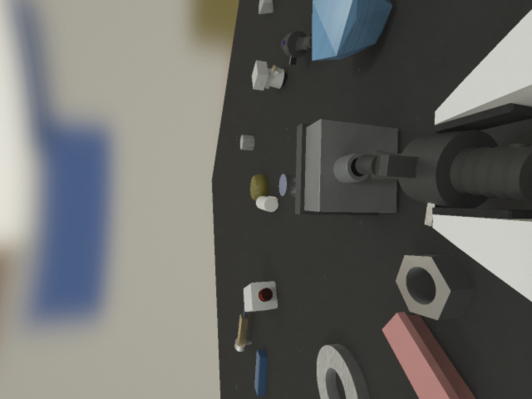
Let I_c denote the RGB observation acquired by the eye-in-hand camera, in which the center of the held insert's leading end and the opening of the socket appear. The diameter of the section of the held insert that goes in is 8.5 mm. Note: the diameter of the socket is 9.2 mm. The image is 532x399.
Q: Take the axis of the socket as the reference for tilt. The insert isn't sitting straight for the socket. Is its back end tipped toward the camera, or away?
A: Toward
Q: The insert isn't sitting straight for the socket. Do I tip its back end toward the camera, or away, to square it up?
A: Away
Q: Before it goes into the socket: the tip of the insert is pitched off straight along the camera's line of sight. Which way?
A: Away from the lens
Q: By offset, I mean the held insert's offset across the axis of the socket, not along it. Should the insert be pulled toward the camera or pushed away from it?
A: pushed
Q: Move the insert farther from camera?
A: Yes
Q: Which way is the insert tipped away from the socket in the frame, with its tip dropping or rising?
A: rising
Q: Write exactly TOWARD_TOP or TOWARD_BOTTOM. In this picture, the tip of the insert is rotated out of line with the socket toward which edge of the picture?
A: TOWARD_TOP
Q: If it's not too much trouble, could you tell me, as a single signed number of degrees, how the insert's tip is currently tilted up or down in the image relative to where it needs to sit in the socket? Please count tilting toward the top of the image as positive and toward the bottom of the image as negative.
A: +8°
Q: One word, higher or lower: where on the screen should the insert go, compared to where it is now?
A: lower
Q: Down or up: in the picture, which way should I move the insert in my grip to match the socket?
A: down
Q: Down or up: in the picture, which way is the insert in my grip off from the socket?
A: up
